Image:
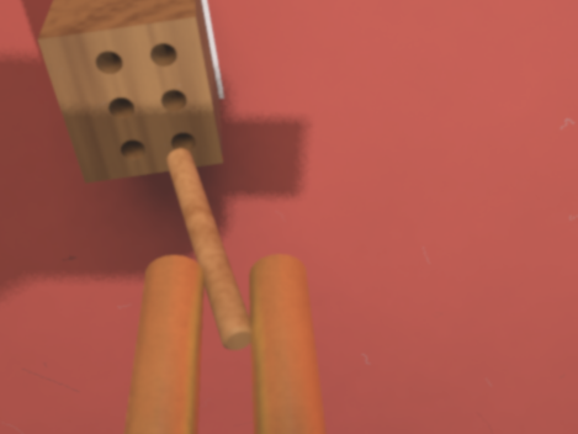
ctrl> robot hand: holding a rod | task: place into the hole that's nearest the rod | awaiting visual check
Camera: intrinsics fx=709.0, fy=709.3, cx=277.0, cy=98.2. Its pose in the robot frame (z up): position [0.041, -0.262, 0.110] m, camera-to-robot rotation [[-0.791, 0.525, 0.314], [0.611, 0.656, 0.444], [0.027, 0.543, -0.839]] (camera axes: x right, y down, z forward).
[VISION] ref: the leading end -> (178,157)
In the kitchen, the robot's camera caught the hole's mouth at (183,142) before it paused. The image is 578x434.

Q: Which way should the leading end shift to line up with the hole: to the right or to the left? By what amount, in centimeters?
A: 0.10 cm right
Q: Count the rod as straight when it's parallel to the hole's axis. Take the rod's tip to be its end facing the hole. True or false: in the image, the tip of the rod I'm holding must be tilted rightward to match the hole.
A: True
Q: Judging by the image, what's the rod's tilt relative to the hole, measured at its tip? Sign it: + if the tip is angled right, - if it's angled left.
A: -12°
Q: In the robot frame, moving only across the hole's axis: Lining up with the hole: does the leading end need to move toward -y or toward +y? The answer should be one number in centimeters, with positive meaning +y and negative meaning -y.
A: 0.28
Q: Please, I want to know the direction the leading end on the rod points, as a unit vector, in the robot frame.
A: [0.22, -0.17, -0.96]
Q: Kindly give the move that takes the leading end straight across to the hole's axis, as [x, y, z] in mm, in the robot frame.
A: [1.3, 2.8, 0.0]
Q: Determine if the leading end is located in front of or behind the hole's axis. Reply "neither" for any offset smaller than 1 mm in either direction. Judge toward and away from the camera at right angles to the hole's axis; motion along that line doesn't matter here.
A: In front
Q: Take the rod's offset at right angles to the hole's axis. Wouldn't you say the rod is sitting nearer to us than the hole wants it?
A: Yes
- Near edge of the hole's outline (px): (183,132)
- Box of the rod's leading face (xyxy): [169, 149, 188, 165]
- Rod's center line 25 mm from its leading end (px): (201,227)
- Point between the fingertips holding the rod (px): (226,273)
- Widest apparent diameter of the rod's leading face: 20 px
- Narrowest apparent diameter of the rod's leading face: 15 px
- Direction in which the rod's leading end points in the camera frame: [-0.30, -0.52, 0.80]
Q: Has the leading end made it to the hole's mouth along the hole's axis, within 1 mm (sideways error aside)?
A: No
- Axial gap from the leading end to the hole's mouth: 1.01 cm
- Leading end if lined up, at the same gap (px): (182,167)
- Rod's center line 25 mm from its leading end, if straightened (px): (176,230)
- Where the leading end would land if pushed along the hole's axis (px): (179,132)
